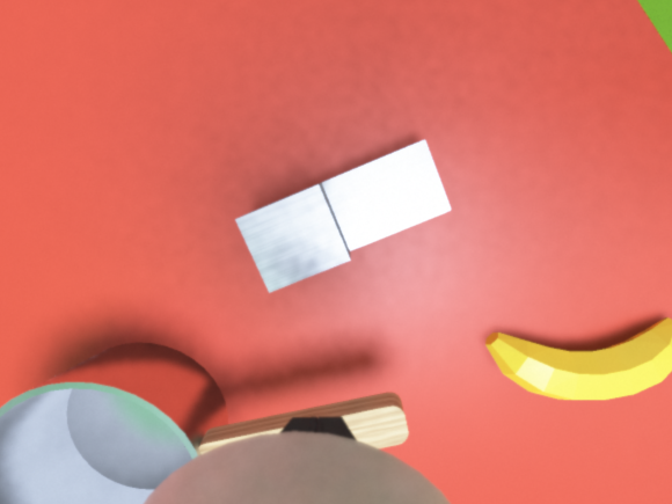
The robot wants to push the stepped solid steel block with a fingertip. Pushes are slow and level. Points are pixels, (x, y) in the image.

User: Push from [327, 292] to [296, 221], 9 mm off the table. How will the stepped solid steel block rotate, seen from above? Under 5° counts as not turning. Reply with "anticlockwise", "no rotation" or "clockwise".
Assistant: clockwise
